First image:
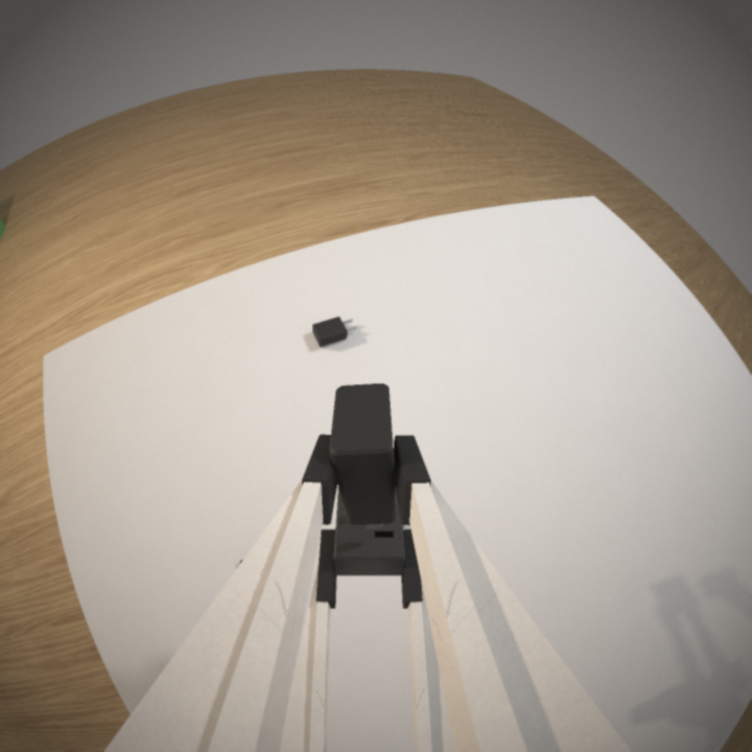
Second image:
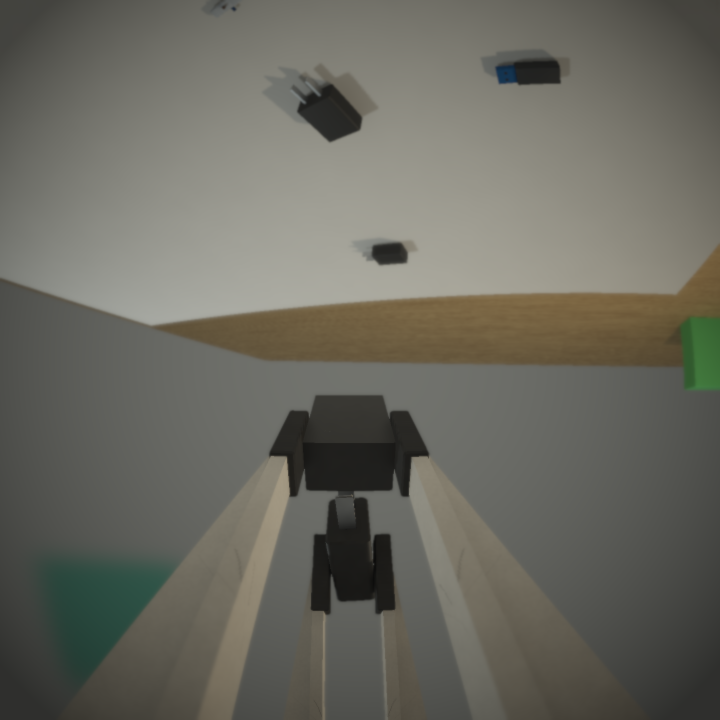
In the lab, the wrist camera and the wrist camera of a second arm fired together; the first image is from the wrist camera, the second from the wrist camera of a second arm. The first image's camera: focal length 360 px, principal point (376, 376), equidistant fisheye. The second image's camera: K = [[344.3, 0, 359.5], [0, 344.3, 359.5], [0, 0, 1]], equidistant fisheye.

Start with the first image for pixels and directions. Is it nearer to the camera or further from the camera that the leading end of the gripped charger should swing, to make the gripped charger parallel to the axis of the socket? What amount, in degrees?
0.9 degrees nearer
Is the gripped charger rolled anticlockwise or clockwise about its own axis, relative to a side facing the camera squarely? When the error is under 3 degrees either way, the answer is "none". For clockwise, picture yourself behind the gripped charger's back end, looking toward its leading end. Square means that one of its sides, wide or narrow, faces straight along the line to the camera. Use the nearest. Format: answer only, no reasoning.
clockwise
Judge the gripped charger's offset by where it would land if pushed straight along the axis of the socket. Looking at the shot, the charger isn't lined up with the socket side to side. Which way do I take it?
Right
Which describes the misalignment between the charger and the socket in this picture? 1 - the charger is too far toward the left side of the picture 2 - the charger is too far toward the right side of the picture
1
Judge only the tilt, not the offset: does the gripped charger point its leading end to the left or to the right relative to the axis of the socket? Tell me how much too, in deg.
4.8 degrees right
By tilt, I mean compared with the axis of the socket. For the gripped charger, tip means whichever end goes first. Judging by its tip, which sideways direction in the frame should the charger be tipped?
Left
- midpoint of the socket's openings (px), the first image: (383, 520)
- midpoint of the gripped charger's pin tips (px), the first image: (374, 513)
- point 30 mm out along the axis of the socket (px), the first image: (386, 477)
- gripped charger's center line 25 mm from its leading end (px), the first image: (369, 475)
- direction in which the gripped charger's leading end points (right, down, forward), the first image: [0.06, 0.80, 0.60]
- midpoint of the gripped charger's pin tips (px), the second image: (344, 485)
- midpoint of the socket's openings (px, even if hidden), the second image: (332, 464)
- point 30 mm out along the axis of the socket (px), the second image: (334, 526)
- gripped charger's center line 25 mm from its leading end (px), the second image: (350, 534)
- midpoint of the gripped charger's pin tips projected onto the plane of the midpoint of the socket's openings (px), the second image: (343, 466)
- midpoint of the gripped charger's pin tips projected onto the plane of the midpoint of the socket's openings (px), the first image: (373, 524)
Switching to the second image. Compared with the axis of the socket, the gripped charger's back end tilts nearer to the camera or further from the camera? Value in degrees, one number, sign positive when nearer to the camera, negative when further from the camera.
+0.7
